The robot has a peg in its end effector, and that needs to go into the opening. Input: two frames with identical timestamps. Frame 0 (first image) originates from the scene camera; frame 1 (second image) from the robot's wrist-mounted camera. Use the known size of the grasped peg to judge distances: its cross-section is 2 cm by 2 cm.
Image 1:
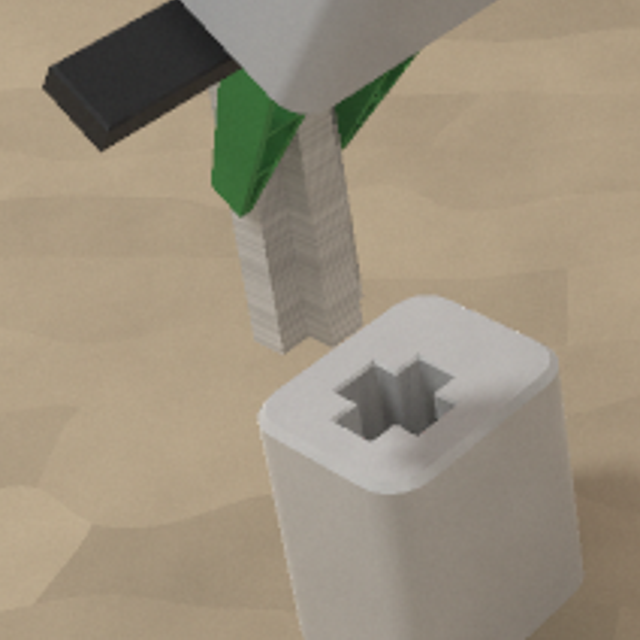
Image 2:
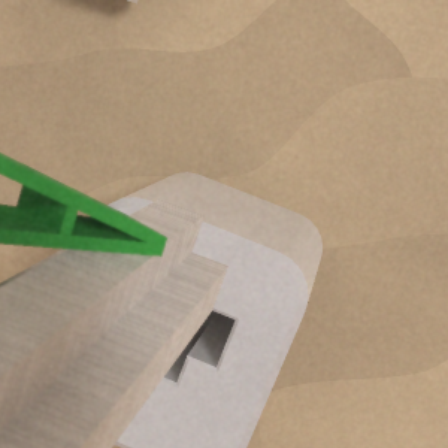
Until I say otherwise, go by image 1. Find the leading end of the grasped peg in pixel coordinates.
[309, 318]

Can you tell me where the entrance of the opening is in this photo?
[395, 396]

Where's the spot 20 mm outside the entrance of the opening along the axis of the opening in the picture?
[381, 314]

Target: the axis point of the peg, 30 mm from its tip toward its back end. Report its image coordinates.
[286, 180]

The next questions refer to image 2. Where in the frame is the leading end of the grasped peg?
[162, 266]

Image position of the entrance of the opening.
[171, 322]

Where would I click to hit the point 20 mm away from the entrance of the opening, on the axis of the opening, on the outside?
[149, 349]

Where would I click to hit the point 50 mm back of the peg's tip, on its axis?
[64, 350]

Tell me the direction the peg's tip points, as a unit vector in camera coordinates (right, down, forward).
[0.24, -0.28, 0.93]

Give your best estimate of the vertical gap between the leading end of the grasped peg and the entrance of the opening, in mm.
31.0 mm

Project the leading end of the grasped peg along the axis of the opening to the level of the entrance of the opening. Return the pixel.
[195, 237]

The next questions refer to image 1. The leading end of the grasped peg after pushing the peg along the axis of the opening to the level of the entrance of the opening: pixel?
[334, 450]

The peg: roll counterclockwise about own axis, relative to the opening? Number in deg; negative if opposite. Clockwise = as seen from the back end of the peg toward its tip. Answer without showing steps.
+2

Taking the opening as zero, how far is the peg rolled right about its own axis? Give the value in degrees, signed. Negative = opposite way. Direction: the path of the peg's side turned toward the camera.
+2

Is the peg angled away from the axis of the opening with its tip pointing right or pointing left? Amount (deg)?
left, 1 deg

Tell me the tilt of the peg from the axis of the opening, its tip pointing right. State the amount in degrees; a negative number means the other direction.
-1

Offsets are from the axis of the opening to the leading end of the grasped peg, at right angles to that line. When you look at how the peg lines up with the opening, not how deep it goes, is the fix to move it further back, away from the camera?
Yes

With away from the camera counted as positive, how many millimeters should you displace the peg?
11.8 mm

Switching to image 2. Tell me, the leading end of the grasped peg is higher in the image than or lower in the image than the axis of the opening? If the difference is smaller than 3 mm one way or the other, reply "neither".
higher

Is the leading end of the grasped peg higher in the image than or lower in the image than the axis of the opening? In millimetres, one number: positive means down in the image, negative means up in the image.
-17.0

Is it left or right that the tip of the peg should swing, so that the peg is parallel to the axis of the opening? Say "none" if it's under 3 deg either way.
none
